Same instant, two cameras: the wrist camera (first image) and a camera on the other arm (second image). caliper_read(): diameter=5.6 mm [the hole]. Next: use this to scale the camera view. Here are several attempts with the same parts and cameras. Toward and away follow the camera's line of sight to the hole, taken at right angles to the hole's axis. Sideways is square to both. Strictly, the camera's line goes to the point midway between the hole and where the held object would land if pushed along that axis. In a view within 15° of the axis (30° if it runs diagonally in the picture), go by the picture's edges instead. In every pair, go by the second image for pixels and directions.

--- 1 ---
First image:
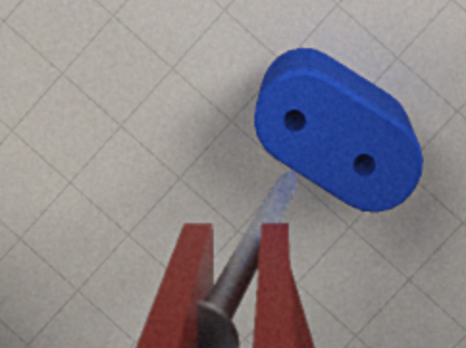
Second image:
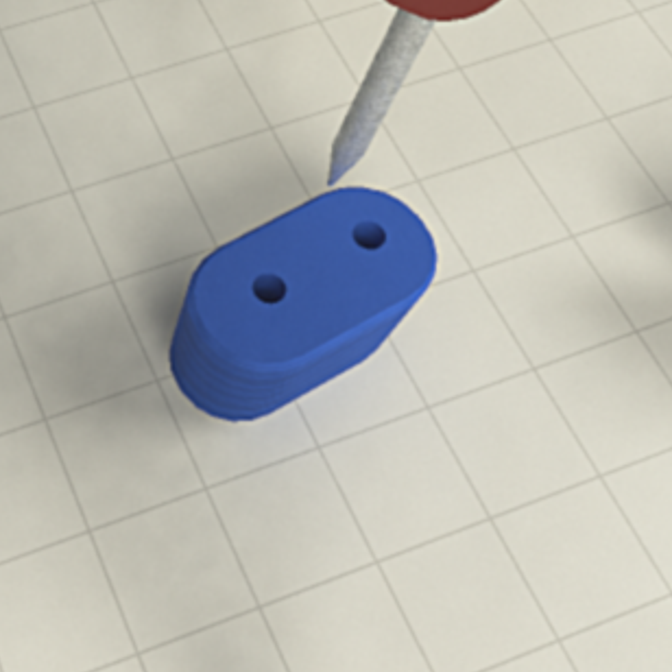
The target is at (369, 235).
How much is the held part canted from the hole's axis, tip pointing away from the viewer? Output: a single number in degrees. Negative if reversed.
-11
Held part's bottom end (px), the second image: (329, 185)

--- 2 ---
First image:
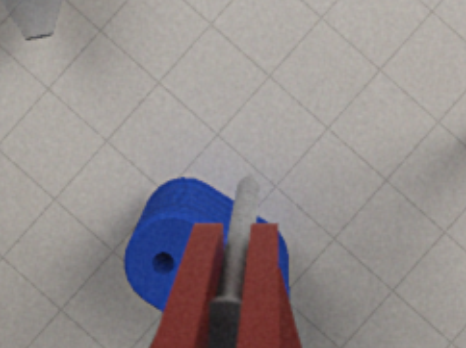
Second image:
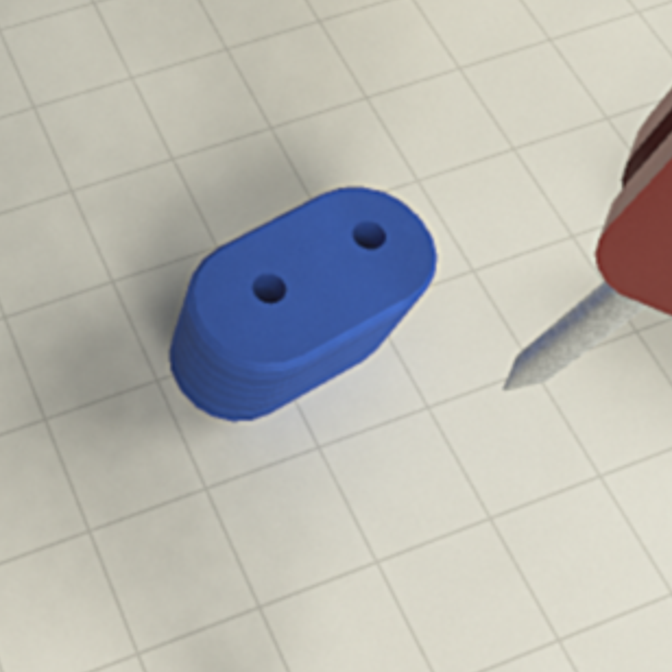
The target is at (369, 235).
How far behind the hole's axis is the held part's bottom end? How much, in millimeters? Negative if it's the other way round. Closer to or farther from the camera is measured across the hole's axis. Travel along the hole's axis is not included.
-14.8
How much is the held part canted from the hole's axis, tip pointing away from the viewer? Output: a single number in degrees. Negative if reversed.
-1
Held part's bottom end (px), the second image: (505, 388)

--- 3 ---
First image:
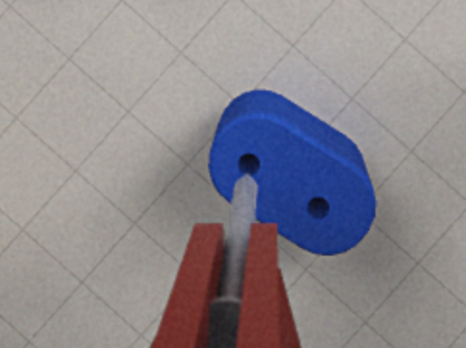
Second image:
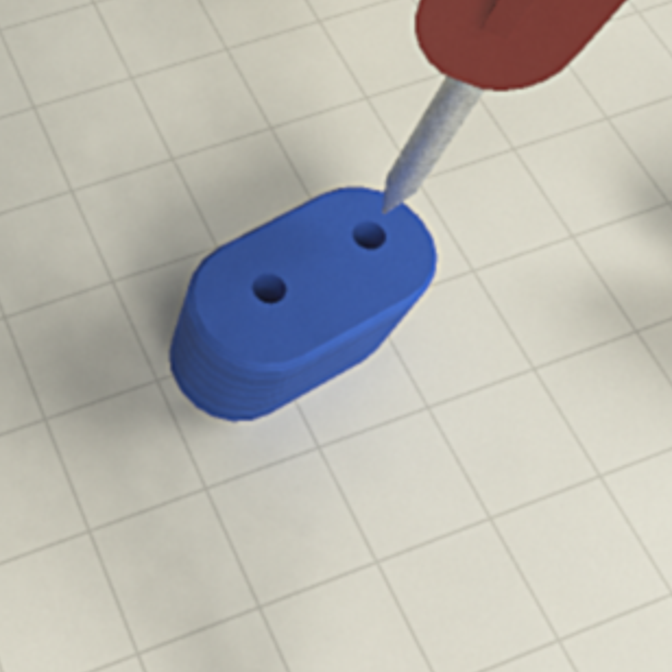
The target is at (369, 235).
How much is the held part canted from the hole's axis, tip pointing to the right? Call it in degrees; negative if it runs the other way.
0
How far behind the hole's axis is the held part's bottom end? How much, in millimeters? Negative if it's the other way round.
0.0
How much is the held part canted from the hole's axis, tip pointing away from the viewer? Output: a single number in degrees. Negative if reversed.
0
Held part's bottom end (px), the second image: (384, 211)

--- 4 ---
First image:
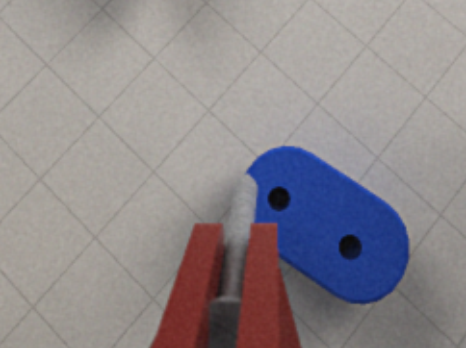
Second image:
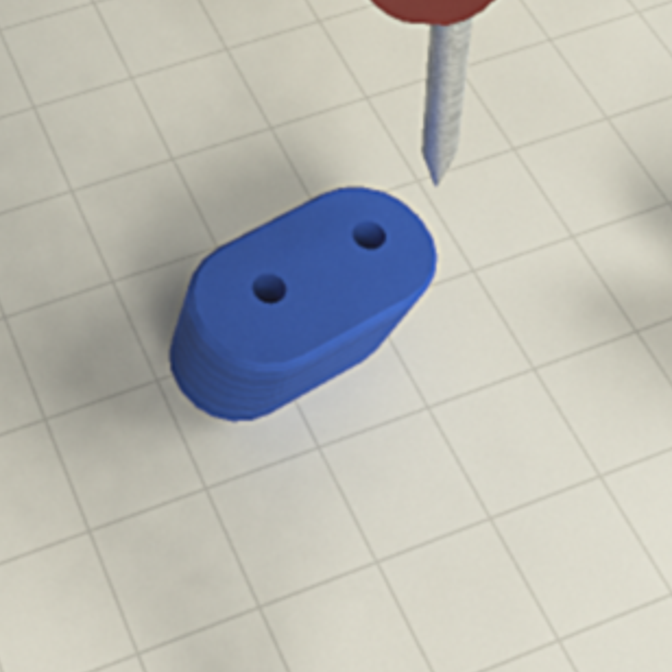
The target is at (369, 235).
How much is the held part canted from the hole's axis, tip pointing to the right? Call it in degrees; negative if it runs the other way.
20
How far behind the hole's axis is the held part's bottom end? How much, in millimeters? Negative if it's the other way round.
8.2
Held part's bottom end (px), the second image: (436, 185)

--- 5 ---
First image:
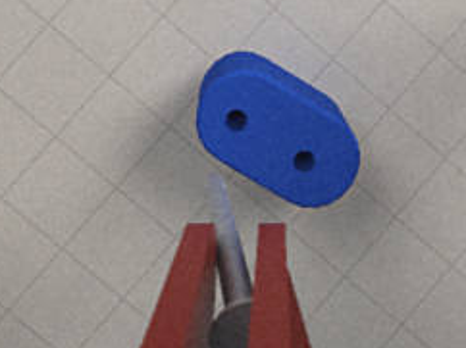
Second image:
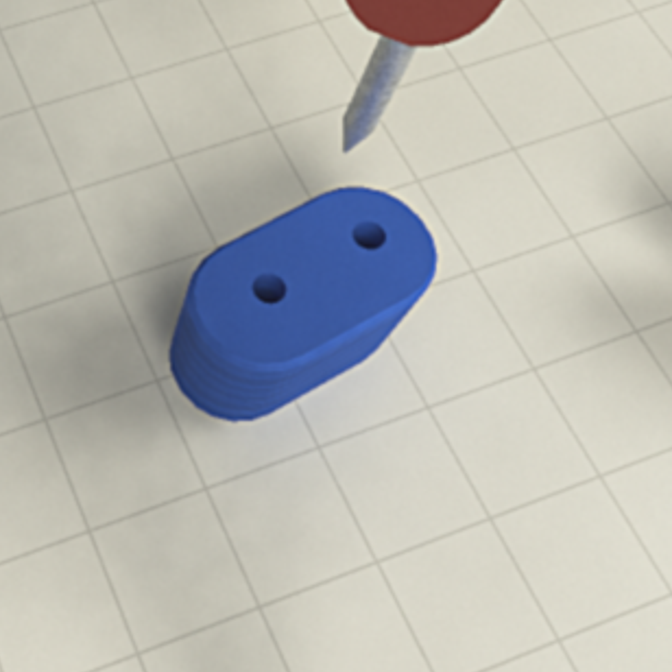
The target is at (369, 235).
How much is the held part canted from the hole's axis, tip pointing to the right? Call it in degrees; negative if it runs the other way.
0
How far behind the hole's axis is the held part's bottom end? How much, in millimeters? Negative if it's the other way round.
5.5
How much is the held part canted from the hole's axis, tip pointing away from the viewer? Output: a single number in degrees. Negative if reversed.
6
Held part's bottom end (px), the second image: (345, 151)

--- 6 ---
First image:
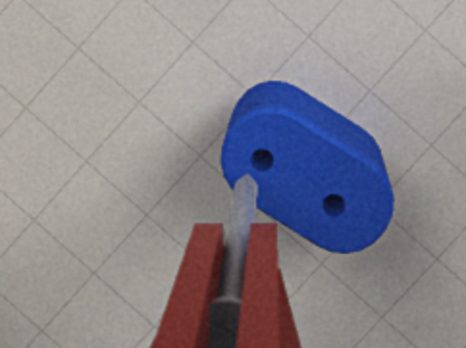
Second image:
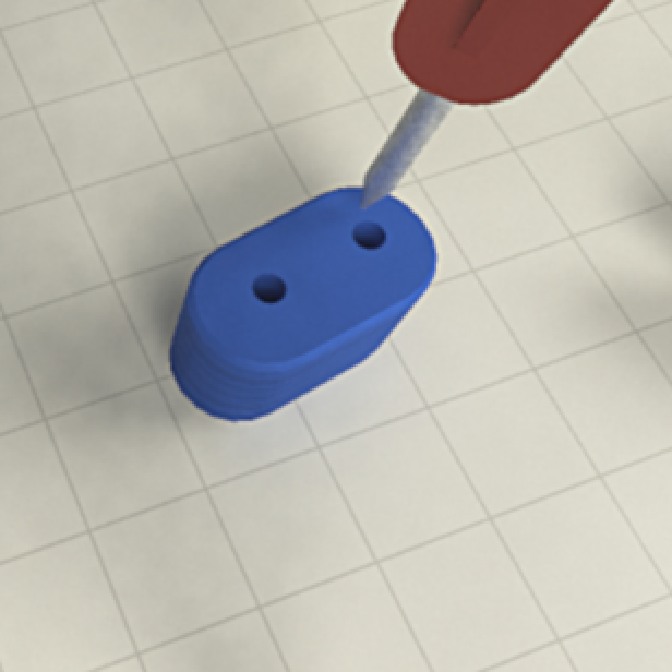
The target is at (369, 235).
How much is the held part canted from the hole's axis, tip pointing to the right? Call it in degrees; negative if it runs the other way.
-2
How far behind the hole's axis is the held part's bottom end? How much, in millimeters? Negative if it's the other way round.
3.1
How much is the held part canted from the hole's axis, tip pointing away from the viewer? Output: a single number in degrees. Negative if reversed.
1
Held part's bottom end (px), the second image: (362, 207)
